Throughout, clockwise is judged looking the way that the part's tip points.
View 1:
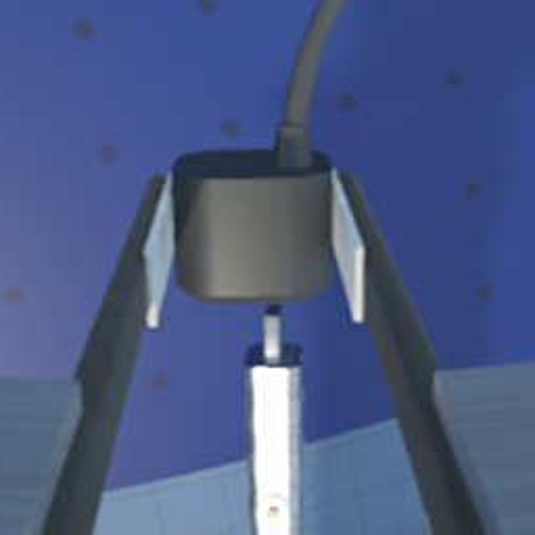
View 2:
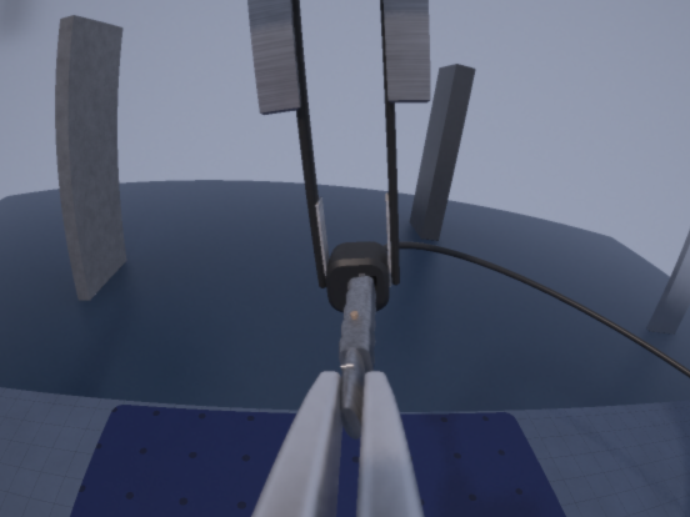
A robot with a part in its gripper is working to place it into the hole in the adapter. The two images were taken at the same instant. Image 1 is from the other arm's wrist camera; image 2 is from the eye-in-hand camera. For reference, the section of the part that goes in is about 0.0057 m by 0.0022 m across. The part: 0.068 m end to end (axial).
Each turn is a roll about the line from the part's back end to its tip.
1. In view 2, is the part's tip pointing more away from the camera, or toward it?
Away
